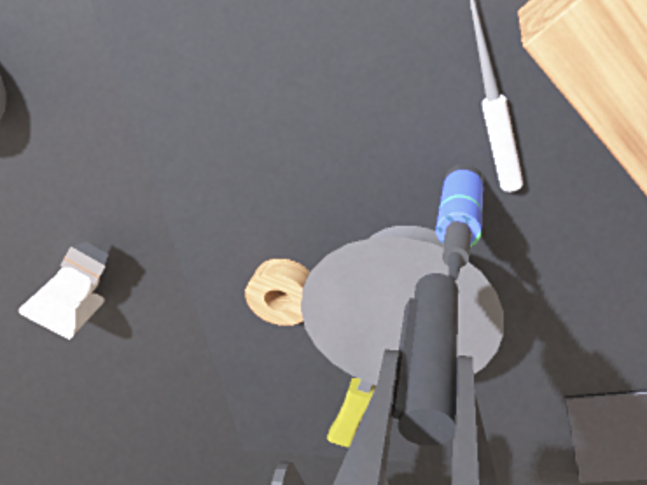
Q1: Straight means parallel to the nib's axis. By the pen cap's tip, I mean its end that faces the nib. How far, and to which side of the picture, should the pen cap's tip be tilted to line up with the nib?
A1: 3° to the right
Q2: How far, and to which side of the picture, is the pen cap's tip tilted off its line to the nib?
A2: 3° to the left
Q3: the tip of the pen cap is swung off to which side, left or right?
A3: left
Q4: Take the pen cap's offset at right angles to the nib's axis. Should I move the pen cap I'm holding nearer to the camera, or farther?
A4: I should move it nearer.
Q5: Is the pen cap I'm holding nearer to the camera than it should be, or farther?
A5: It's farther than it should be.
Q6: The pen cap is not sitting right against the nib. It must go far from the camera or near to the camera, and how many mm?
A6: Near to the camera, by 4.6 mm.
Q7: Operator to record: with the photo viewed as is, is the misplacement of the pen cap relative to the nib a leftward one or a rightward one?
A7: Leftward
